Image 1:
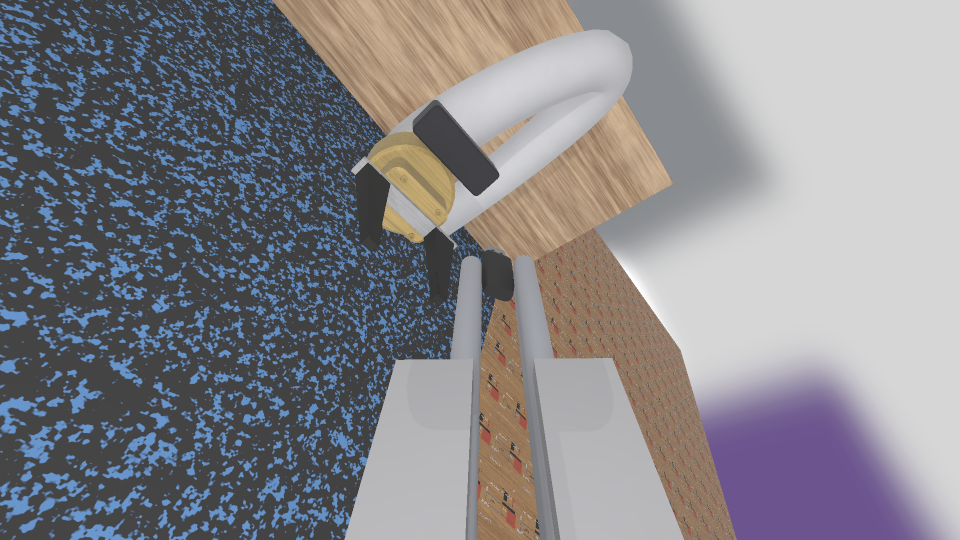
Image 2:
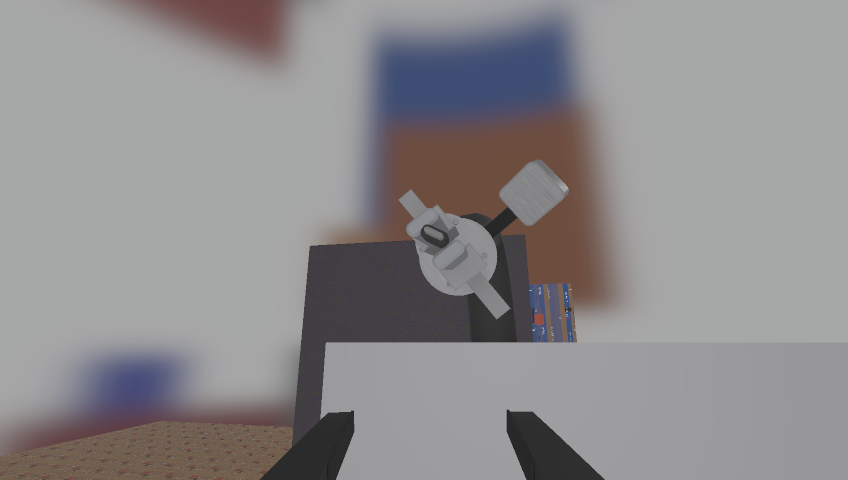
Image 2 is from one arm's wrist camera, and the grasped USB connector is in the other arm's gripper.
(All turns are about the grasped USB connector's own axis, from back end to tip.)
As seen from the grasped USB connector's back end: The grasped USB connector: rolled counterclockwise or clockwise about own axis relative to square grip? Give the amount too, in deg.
25° clockwise

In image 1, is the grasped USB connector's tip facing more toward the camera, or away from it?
Away

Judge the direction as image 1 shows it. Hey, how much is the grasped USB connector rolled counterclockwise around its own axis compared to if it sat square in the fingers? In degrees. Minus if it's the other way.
-25

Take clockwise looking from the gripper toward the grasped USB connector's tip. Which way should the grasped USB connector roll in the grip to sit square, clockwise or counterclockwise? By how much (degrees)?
25° counterclockwise
